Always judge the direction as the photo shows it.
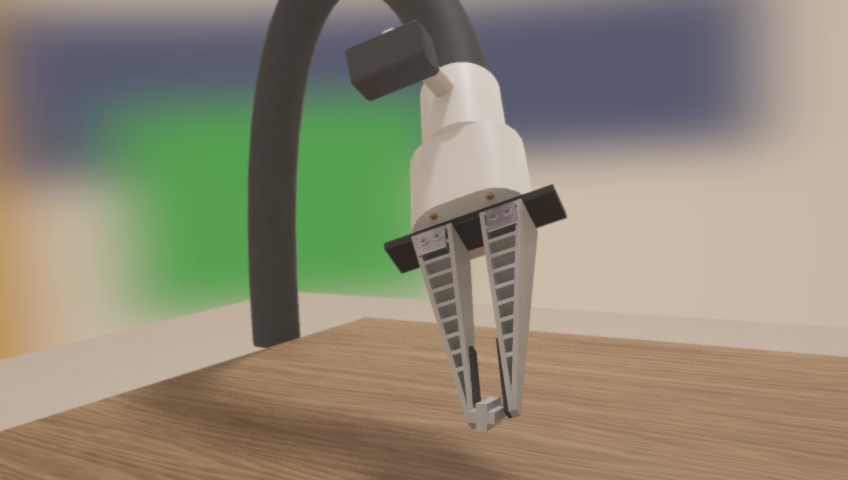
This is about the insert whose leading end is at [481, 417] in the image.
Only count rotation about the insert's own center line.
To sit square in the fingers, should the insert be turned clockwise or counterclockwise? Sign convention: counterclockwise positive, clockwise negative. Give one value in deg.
17
